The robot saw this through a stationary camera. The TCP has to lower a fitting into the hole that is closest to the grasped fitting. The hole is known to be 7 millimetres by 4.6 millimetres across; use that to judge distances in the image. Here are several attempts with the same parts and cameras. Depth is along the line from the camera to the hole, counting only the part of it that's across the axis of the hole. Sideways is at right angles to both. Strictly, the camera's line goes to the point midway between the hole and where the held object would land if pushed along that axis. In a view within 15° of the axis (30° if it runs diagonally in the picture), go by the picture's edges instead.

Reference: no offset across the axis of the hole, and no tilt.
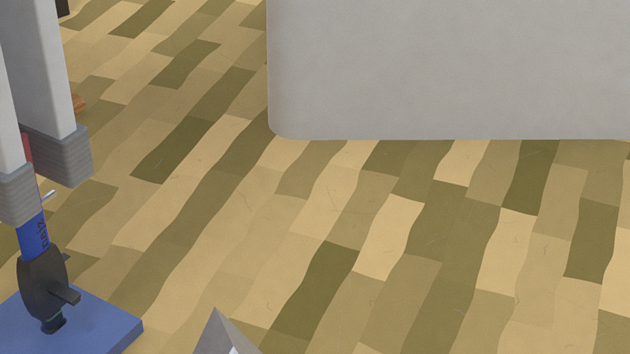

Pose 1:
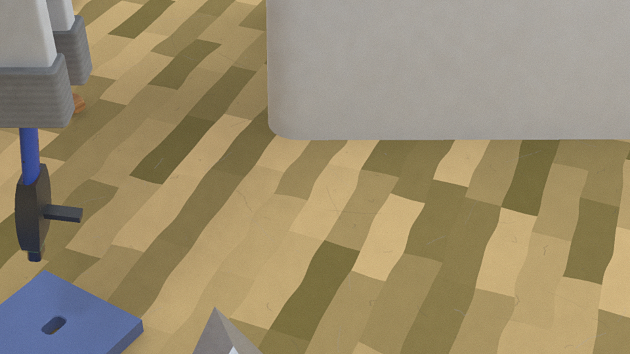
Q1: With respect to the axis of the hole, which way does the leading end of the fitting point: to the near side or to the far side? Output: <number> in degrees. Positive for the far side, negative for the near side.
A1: +3
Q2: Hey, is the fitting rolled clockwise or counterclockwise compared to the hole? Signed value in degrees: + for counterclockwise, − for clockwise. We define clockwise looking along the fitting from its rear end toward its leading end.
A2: +31
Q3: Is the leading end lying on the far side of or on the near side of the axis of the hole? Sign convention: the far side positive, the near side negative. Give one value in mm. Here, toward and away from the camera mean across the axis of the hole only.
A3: -0.2
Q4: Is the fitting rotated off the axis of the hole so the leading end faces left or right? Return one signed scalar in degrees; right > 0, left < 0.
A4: -6
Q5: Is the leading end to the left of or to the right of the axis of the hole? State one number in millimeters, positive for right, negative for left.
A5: -0.2
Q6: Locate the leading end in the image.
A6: (36, 254)
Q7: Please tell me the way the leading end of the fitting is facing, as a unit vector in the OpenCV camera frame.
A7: [-0.14, 0.79, 0.60]

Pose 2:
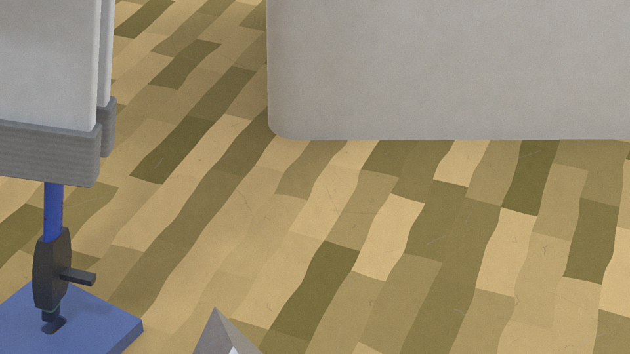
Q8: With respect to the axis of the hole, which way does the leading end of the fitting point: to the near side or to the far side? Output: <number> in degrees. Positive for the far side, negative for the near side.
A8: -7
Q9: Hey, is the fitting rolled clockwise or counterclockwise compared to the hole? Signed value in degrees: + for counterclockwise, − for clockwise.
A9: +21
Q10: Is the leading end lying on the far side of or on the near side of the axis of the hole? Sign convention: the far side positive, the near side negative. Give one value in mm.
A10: +0.2
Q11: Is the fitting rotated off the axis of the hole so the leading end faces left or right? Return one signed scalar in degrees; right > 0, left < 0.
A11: -11
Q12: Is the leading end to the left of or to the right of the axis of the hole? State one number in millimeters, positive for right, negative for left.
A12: -0.2
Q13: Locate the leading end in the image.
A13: (50, 316)
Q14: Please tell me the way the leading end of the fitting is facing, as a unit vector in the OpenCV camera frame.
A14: [-0.15, 0.88, 0.44]

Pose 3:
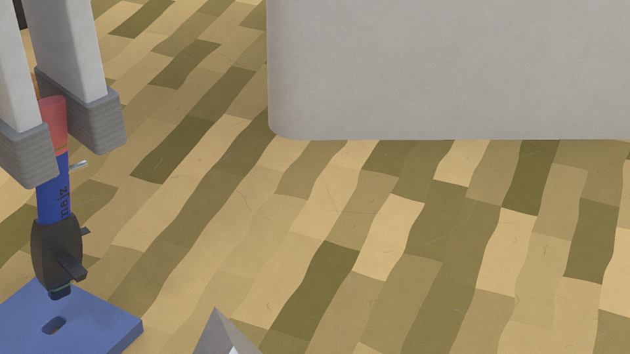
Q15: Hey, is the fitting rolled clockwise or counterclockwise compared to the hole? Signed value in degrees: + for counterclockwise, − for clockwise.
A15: -15
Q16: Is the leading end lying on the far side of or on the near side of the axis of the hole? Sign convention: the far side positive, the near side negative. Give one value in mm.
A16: -1.4
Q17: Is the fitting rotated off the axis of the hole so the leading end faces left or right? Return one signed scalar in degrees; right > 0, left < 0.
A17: -6
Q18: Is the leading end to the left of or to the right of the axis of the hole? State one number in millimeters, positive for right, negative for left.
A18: +3.4
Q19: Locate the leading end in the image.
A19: (59, 293)
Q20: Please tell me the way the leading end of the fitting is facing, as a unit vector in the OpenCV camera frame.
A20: [-0.12, 0.80, 0.58]

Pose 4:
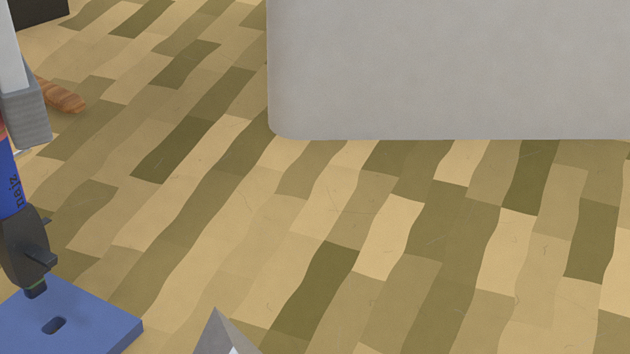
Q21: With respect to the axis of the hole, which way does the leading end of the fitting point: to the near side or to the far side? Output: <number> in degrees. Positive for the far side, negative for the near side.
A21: -5
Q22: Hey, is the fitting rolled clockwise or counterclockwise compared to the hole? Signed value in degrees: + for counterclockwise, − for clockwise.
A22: -5
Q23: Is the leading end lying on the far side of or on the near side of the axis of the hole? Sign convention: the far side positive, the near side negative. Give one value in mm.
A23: -2.3
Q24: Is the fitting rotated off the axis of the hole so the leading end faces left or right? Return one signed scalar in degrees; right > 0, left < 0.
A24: +3
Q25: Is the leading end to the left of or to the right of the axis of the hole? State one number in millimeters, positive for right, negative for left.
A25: -2.5
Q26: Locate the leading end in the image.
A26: (36, 292)
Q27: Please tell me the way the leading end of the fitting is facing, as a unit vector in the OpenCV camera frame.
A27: [0.06, 0.83, 0.55]

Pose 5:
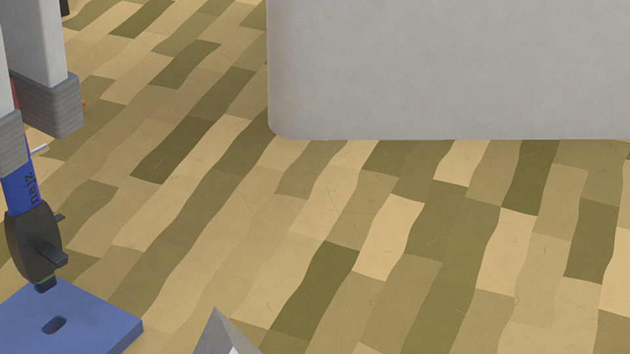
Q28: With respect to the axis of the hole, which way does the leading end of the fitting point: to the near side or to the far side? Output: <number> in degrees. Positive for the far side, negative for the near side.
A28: -2
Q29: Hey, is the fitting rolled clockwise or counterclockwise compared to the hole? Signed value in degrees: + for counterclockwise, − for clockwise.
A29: -9
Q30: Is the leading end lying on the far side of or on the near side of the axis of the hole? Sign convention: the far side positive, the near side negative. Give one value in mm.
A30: -2.3
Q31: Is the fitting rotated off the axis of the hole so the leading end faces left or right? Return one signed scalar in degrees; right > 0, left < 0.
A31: +1
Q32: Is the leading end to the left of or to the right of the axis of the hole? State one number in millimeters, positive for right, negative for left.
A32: +0.4
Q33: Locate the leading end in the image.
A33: (46, 286)
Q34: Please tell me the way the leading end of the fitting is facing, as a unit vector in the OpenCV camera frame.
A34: [0.01, 0.81, 0.59]

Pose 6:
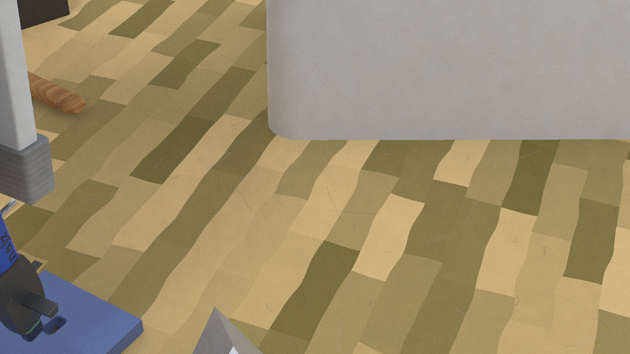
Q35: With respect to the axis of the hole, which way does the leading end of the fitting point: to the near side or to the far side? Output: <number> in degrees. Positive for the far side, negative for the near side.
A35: +4
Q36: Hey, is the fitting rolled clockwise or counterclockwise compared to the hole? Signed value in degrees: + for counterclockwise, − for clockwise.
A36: +4
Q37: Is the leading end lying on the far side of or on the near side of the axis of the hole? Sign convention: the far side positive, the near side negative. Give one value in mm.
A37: -10.7
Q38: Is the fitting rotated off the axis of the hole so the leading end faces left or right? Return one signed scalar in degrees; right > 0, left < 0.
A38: +6
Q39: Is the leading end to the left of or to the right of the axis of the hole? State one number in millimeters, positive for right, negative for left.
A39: -5.7
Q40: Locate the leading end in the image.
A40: (33, 332)
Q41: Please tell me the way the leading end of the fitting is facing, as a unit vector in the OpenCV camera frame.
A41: [0.05, 0.73, 0.68]

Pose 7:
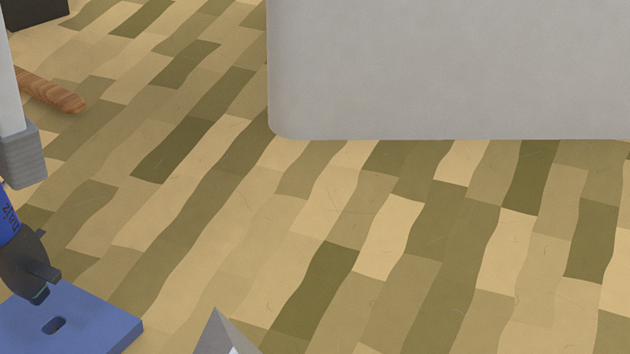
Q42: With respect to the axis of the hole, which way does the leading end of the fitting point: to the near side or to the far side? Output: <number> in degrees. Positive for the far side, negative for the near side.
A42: +7
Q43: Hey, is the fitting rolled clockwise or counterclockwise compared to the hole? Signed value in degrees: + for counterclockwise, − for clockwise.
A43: +3
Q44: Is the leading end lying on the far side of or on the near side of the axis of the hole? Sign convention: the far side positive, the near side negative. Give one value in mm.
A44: +1.0
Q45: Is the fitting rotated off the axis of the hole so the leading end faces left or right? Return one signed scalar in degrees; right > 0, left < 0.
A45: +9
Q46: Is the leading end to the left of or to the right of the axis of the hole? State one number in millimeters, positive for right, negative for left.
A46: -1.7
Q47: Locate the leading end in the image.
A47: (40, 297)
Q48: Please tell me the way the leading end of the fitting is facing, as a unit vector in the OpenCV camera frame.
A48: [0.08, 0.69, 0.72]
